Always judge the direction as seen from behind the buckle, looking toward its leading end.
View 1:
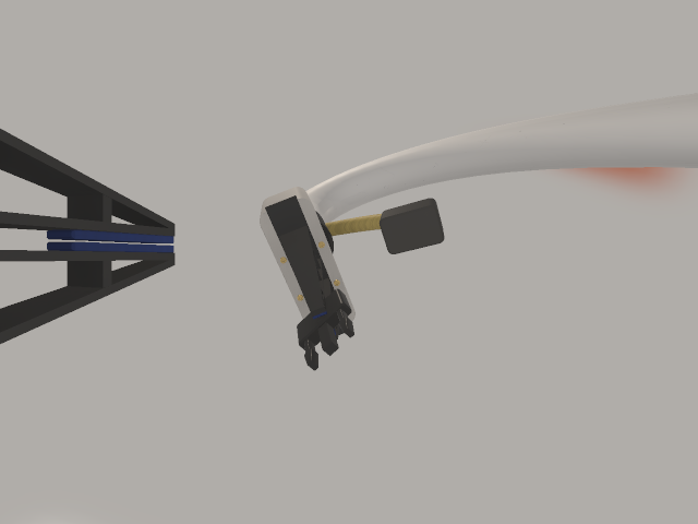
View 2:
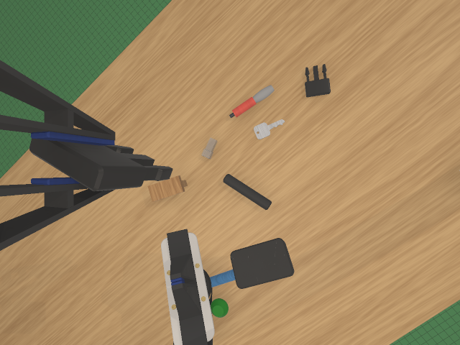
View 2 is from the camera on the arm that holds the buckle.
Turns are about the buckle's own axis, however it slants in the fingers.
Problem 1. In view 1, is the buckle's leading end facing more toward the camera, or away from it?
Toward
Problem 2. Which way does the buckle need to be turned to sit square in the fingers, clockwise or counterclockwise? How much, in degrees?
Counterclockwise, 23°
